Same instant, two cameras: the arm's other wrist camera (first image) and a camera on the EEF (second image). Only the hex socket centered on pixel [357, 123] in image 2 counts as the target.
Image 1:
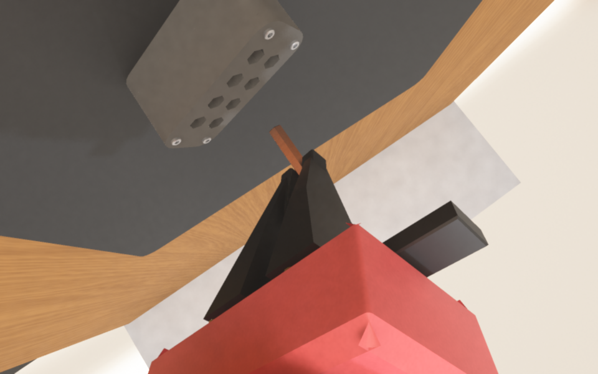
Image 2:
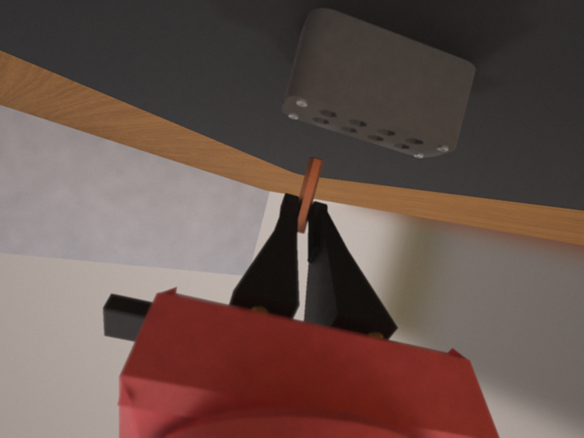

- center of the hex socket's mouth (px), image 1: (216, 102)
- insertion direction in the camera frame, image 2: [0.25, -0.97, 0.00]

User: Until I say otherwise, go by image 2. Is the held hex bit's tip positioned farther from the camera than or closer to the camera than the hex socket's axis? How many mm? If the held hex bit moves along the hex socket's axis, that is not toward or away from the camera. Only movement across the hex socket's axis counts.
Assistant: farther, 38 mm

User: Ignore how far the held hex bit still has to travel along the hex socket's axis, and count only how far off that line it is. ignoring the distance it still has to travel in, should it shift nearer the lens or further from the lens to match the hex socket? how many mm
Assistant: nearer the lens, 38 mm
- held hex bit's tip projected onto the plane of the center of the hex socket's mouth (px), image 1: (263, 113)
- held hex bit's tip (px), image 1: (274, 129)
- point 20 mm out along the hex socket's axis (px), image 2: (344, 174)
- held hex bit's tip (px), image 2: (316, 159)
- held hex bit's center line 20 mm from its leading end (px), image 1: (297, 162)
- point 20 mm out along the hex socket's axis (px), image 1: (244, 143)
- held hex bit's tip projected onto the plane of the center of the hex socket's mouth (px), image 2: (321, 139)

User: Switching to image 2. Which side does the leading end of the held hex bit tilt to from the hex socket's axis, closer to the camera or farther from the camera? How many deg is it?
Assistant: 0 degrees

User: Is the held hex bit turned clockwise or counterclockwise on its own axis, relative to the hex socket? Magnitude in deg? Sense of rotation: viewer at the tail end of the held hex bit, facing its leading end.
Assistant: counterclockwise, 1 degree
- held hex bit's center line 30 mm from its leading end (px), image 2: (300, 218)
